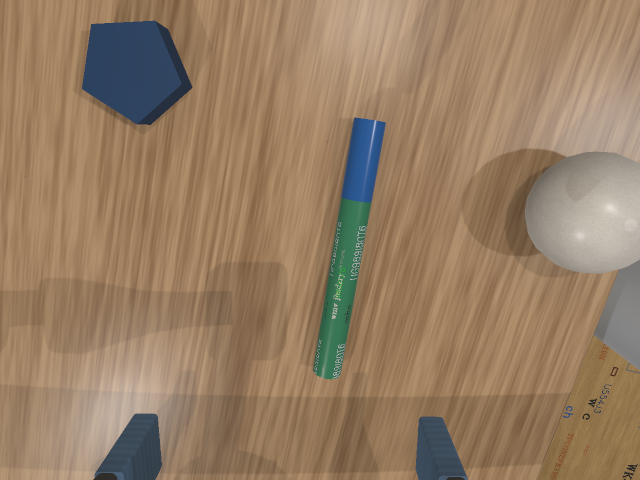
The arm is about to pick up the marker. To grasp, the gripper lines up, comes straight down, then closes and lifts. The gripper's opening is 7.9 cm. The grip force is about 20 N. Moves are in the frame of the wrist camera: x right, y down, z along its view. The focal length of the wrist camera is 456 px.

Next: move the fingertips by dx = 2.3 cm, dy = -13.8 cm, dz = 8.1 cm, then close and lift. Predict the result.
The fingers miss it, and close on air.

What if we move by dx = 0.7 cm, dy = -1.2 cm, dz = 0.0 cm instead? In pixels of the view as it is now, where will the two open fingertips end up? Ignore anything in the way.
[183, 402] and [439, 405]

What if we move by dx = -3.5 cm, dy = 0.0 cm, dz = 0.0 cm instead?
[46, 440] and [302, 443]
